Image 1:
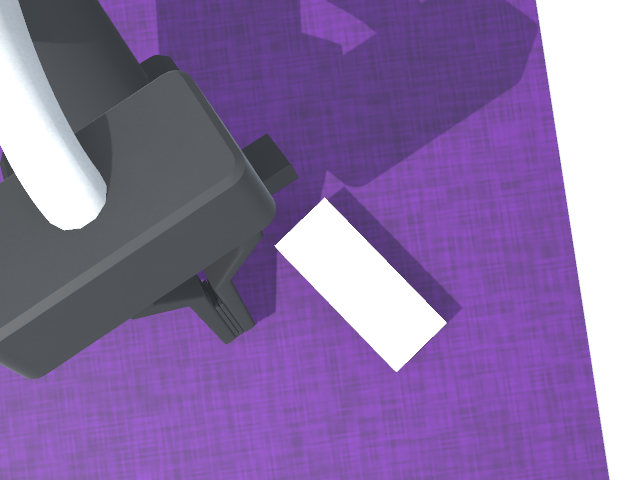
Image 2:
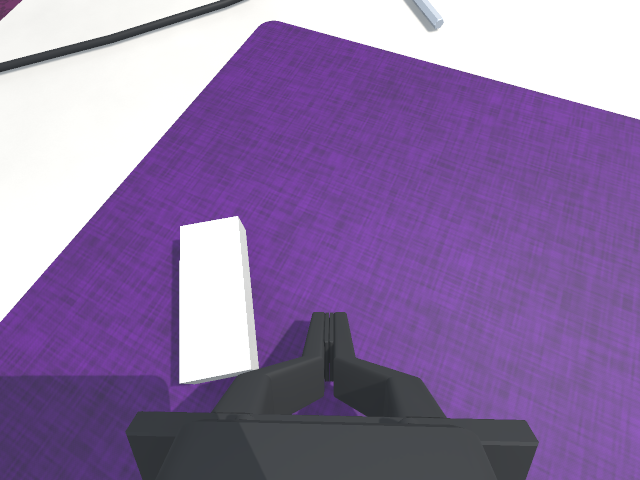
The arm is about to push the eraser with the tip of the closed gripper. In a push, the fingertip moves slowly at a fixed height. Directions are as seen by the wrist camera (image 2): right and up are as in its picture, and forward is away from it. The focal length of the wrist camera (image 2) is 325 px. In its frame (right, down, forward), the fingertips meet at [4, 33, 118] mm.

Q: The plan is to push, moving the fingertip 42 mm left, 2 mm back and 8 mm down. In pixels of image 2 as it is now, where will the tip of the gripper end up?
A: [211, 354]

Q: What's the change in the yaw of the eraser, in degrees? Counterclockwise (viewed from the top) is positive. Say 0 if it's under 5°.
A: -33

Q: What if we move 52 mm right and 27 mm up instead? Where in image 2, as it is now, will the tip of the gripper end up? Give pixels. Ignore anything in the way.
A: [471, 256]

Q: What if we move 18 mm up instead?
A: [329, 280]

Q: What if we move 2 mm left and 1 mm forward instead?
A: [324, 330]

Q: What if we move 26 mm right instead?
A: [401, 331]
